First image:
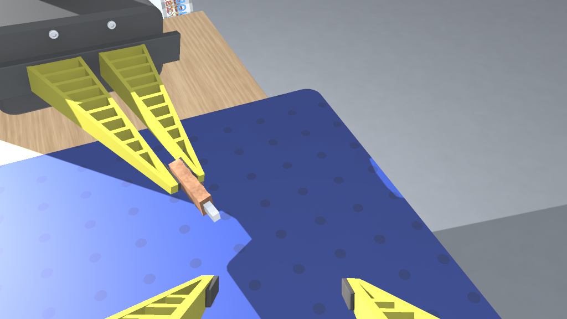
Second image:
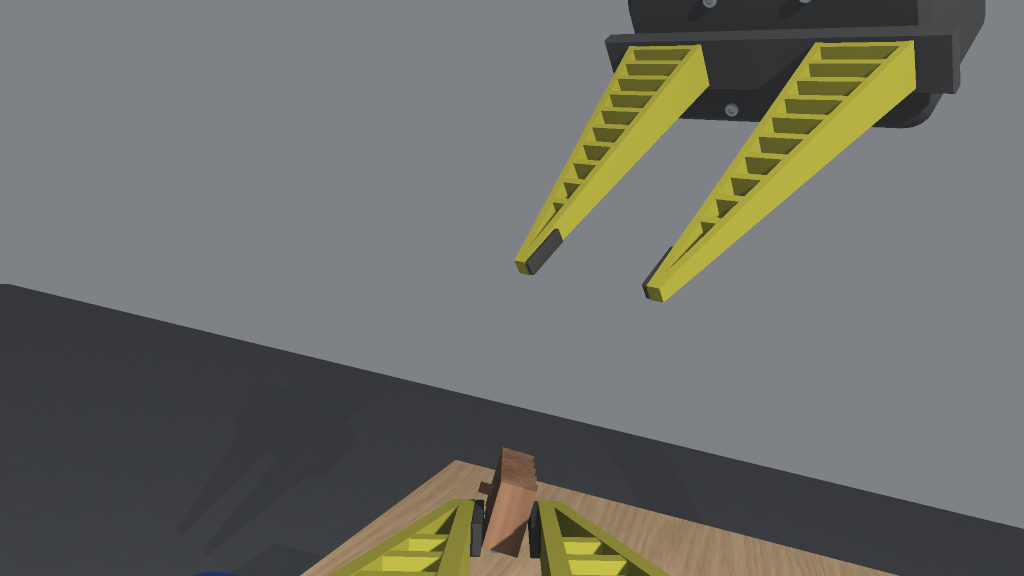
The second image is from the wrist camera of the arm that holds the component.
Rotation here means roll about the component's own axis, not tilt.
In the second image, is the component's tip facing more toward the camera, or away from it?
Away

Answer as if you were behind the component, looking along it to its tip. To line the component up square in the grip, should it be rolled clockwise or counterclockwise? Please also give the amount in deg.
Counterclockwise, 15°
